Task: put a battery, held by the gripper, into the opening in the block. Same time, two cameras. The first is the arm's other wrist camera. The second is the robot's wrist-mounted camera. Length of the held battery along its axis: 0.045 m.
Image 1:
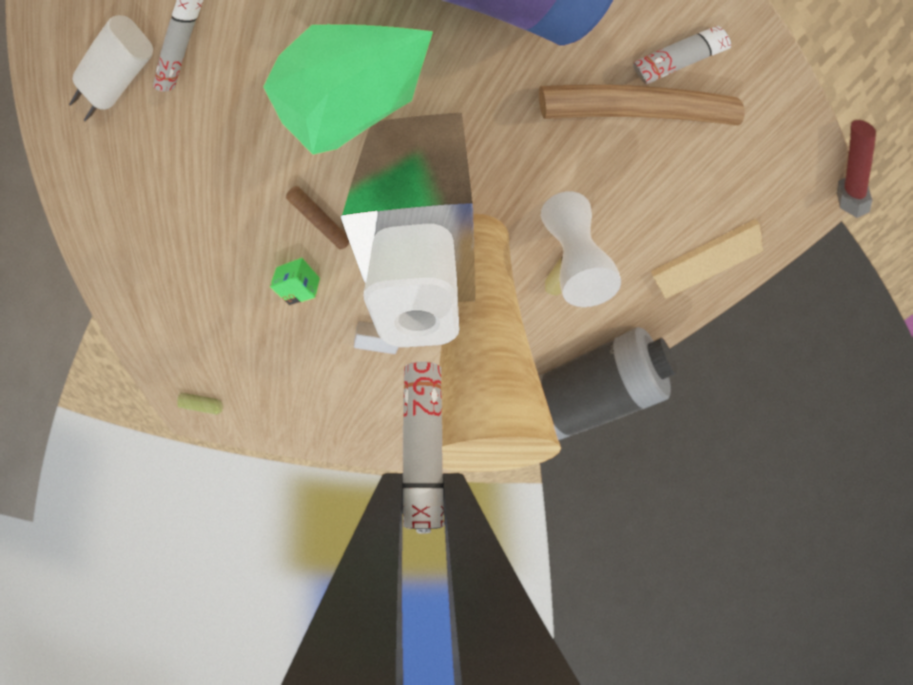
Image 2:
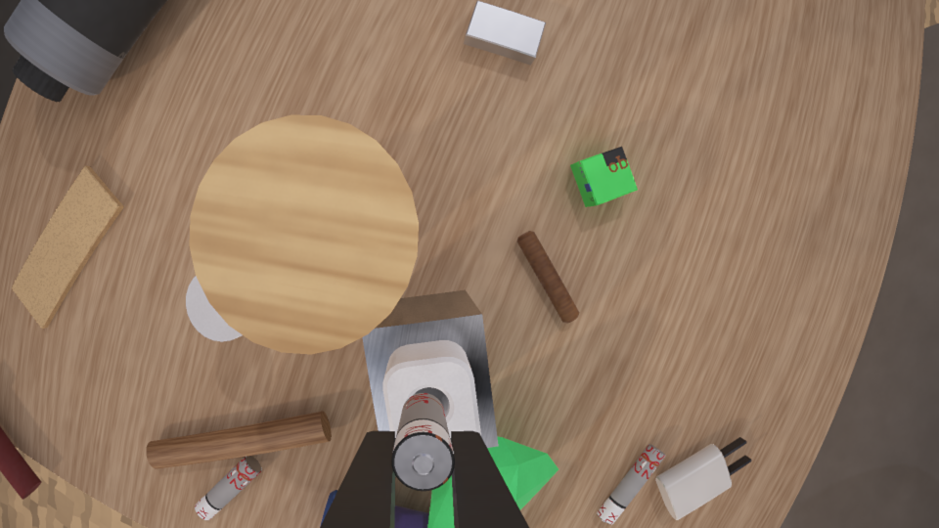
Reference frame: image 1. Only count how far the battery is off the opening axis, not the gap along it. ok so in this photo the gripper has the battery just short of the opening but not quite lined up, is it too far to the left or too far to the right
too far to the right

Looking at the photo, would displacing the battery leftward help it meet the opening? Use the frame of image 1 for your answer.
Yes

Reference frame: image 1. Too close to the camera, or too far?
Too far.

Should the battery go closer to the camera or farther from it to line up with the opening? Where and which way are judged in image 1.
Closer

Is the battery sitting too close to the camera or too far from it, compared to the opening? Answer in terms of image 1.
Too far

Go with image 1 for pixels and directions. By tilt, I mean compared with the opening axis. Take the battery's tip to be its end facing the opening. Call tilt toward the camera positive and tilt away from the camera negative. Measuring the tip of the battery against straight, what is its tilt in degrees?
+9°

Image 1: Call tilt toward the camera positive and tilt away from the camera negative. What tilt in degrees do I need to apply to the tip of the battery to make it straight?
-9°
